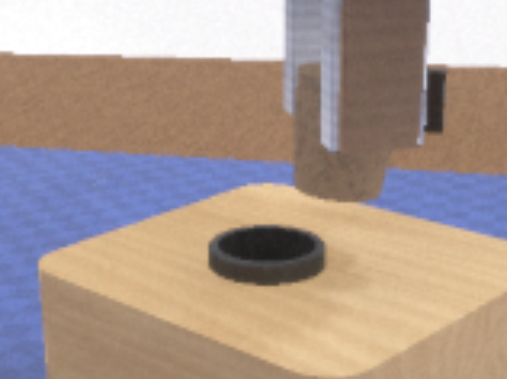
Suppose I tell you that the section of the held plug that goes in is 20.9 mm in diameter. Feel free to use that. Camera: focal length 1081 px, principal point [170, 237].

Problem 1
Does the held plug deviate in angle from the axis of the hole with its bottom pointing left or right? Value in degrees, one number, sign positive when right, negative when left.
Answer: -6

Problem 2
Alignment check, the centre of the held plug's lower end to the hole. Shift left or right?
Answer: left

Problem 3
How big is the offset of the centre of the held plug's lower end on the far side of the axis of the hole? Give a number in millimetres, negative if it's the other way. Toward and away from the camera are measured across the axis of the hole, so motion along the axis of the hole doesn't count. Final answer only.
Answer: 2.4
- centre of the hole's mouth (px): [266, 243]
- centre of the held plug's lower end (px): [337, 188]
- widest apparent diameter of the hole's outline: 98 px
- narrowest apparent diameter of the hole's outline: 34 px
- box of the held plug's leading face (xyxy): [293, 175, 380, 202]
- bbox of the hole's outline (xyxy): [218, 227, 316, 261]
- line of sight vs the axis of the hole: 70°
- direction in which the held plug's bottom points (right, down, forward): [-0.07, 0.94, 0.35]
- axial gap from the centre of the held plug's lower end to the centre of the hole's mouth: 11.8 mm
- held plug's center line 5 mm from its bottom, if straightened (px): [337, 165]
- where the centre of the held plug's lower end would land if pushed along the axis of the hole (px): [335, 240]
